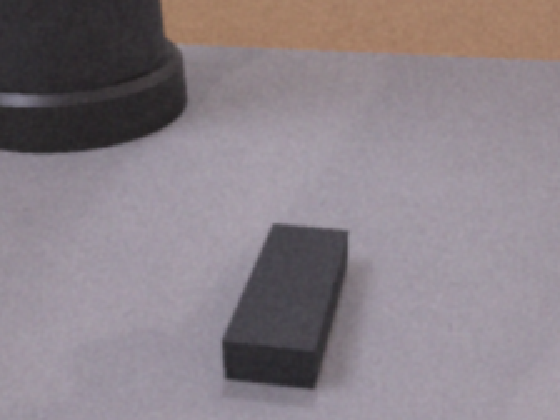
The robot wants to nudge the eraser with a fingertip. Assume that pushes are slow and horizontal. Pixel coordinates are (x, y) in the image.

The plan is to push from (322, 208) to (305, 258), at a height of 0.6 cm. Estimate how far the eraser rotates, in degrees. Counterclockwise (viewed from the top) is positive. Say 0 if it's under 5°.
0
